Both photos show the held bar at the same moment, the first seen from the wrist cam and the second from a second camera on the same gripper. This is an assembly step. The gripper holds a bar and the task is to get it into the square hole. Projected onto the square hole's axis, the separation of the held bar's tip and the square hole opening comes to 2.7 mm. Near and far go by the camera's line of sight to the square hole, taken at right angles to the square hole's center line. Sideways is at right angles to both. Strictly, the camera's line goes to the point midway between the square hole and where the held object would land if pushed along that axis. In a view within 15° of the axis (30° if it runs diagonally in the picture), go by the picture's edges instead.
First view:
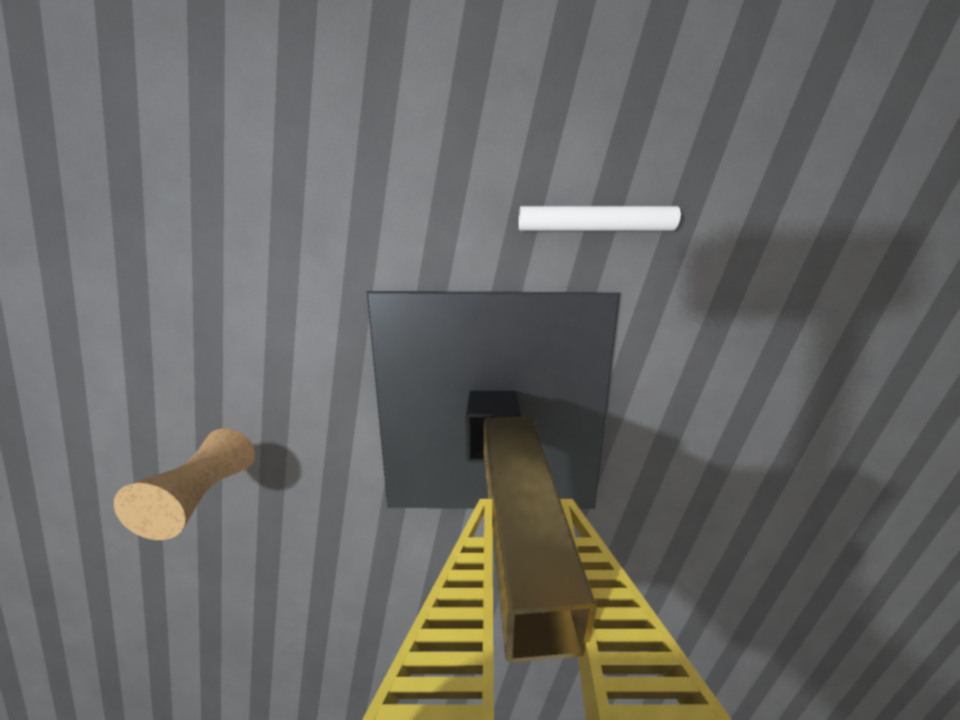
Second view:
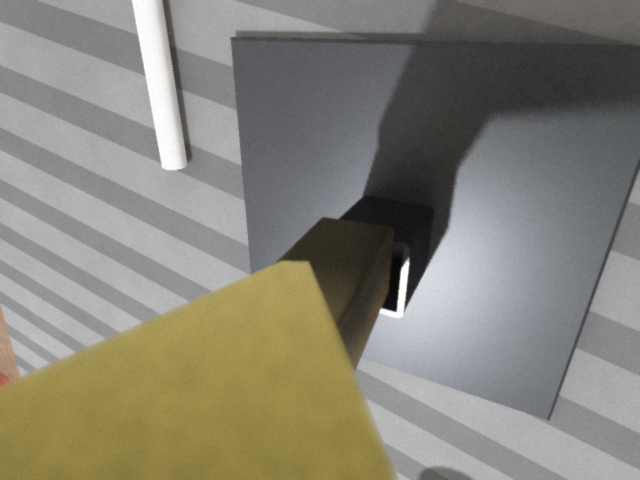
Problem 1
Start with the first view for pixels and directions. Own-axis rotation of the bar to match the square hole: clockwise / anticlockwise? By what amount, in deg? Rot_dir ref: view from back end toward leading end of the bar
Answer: Clockwise, 0.4°
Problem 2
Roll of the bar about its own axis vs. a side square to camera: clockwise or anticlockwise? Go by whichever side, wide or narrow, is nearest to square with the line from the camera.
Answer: Clockwise
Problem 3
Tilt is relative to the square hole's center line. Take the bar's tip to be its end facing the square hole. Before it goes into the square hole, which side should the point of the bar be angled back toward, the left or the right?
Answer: It should be angled back toward the right.
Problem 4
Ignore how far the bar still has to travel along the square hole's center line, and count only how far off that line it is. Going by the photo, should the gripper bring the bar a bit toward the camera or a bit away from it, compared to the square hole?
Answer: A bit away from the camera, 1.8 mm.
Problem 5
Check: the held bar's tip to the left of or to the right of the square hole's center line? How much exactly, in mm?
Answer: Right, 6.2 mm
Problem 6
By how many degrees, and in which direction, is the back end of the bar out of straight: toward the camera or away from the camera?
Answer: 7.0°, away from the camera
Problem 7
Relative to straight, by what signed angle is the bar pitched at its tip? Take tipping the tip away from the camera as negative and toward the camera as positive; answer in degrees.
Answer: +7.0°
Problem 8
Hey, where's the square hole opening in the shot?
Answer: (493, 438)
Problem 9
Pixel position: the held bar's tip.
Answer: (507, 437)
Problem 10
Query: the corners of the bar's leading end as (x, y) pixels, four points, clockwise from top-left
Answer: (484, 418), (532, 416), (530, 455), (484, 457)
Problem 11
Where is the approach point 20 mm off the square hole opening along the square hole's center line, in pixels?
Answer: (493, 465)
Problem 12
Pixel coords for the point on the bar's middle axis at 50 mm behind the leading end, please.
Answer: (529, 537)
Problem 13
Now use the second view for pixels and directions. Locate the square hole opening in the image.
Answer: (364, 273)
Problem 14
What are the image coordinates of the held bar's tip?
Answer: (353, 256)
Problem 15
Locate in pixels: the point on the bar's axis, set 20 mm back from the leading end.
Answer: (330, 291)
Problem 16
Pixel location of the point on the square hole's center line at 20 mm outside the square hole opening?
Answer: (334, 312)
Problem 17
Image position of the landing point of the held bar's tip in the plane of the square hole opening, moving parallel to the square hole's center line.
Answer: (357, 252)
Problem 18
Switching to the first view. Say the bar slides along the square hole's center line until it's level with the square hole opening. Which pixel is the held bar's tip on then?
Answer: (507, 434)
